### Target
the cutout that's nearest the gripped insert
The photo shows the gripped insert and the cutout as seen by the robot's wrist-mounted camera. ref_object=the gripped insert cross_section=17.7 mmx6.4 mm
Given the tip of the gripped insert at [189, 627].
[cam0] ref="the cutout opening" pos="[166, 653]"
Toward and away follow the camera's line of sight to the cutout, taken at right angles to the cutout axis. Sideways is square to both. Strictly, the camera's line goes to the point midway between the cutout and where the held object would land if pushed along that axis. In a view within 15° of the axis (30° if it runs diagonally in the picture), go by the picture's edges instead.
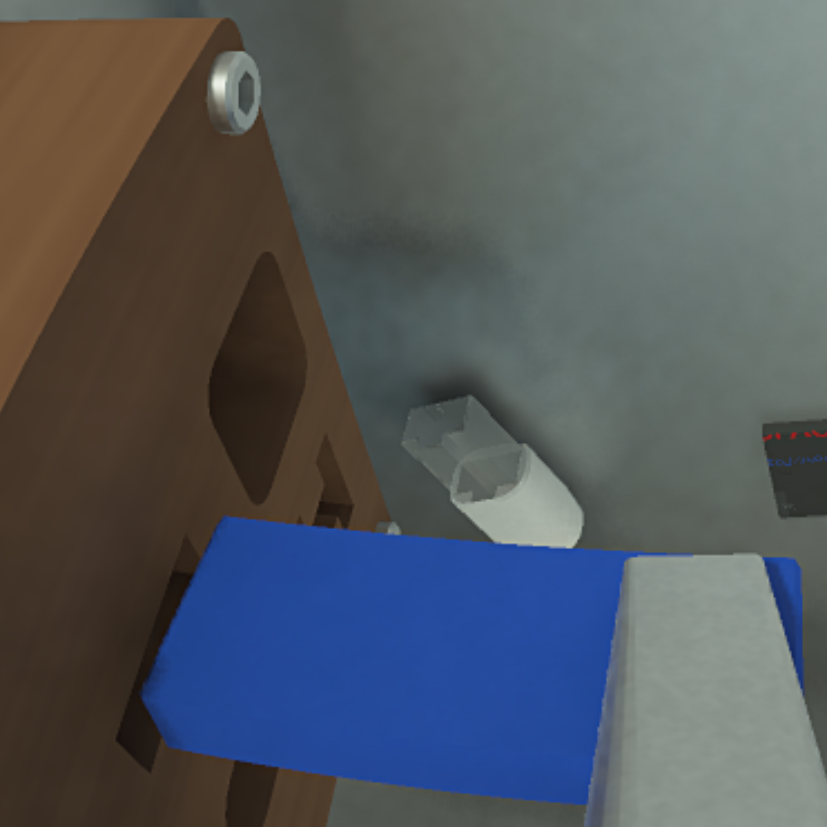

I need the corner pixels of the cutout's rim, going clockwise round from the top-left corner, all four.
[185, 533], [212, 577], [150, 774], [115, 740]
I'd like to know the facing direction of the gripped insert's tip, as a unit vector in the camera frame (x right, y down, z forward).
[-0.99, -0.03, 0.10]
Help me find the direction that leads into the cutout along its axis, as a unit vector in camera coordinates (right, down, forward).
[-0.99, -0.05, 0.10]
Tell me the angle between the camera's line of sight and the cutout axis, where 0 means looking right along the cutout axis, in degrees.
65°
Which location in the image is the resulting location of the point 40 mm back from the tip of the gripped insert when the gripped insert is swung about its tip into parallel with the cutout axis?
[733, 689]
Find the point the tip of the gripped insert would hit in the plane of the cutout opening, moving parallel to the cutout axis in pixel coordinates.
[138, 617]
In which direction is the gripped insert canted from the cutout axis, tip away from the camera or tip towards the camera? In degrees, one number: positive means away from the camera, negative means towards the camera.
0
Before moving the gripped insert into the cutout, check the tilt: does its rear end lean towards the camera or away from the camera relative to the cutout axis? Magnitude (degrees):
0°
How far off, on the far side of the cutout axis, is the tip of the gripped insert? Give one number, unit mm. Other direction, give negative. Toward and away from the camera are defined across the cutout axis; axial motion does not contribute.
-6.0
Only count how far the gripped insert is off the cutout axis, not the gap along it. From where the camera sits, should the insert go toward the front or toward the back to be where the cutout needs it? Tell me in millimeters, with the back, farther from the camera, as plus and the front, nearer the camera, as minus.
+6.0 mm
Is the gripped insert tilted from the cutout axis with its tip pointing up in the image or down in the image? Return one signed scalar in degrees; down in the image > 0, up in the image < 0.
1
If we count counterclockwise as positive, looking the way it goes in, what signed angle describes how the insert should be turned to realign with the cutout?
12°
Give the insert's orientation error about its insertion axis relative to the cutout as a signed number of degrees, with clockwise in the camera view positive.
12°
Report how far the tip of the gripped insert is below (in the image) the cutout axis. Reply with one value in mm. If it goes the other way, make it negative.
-2.4
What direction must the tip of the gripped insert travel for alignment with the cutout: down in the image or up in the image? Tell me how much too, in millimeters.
down, 2.4 mm
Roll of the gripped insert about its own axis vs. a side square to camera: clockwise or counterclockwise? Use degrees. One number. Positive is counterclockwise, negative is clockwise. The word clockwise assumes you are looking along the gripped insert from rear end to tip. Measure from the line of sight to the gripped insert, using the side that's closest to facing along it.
-36
